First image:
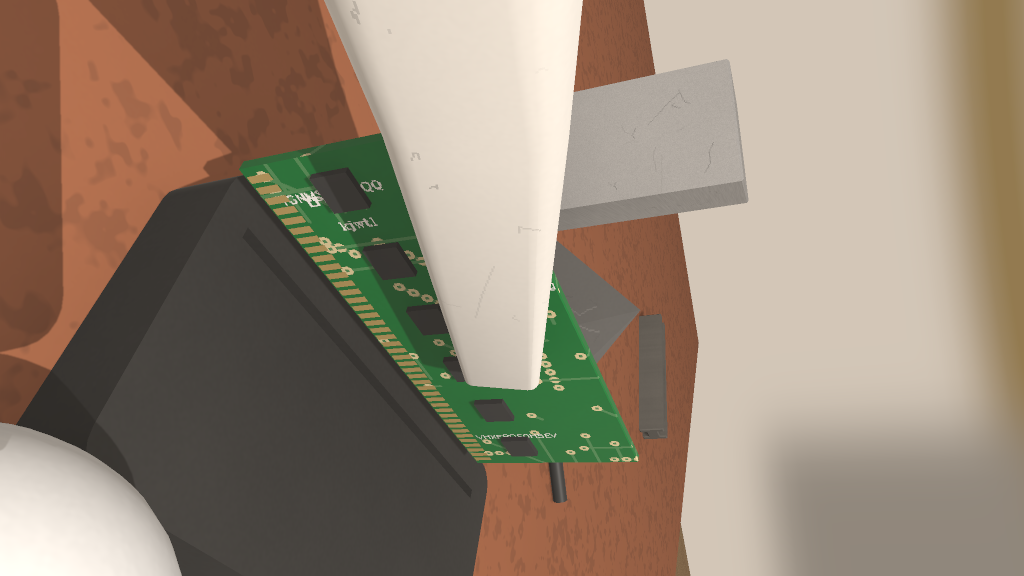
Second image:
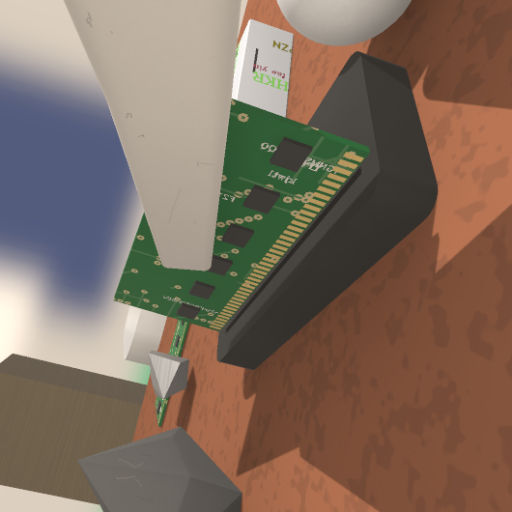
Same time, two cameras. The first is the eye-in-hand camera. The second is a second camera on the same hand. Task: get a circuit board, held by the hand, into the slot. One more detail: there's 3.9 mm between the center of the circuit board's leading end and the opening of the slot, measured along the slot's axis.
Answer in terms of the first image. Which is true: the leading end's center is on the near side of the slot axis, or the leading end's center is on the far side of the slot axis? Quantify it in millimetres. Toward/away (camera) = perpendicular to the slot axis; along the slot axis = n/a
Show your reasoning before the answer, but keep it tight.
The first image: leading end at (387, 347), slot at (384, 393)
The second image: leading end at (274, 264), slot at (276, 271)
Let g be the gap along the axis, d the offset away from the first image's camera, and s the offset downward in the first image
s ≈ -8.0 mm
In the first image it looks 0.9 mm out along the axis: 0.86 g + 0.51 d + 0.02 s = 0.9
In the second image it looks -1.7 mm across the axis (down is positive): 0.94 d - 0.33 s = -1.7
Solving: g = 4.0 mm, d = -4.6 mm
Answer: Near side, 4.6 mm

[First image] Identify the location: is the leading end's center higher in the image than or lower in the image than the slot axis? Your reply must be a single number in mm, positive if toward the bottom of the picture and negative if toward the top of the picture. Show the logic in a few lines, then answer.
Leading end at (387, 347), slot at (384, 393)
Gap along the axis ≈ 3.9 mm
Pushed straight in, it lands at (367, 349)
Its miss has a component of 45.3 px toward the top of the picture
Scale that way ≈ 5.64 px/mm
Offset = 45.3 / 5.64 = 8.0 mm
Answer: -8.0

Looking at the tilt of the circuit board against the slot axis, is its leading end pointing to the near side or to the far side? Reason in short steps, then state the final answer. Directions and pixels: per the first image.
Leading end at (387, 347)
30 mm back along its center line: (549, 334)
If it were straight, that would be at (551, 331)
The difference has a component of 1.5 px to the near side
At about 1.87 px/mm, that's 1.5 / 1.87 = 0.8 mm
Its tail end leans asin(0.8 / 30) = 2° that way, so its leading end points to the far side
Answer: Far side
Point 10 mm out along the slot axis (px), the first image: (433, 389)
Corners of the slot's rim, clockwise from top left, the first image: (254, 235), (469, 486), (467, 495), (249, 245)
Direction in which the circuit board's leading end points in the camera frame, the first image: [-0.93, 0.10, 0.37]
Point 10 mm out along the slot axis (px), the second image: (241, 261)
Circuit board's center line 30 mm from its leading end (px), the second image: (160, 227)
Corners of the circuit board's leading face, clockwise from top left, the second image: (364, 154), (364, 160), (221, 329), (222, 324)
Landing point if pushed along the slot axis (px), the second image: (289, 268)

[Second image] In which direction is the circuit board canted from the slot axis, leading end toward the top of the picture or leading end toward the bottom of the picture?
Down

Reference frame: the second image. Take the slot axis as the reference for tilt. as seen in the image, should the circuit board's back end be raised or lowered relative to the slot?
it should be lowered.

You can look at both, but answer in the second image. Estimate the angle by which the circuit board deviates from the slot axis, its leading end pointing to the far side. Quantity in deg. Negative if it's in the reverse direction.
-1

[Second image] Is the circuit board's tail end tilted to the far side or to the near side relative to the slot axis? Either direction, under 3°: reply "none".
none
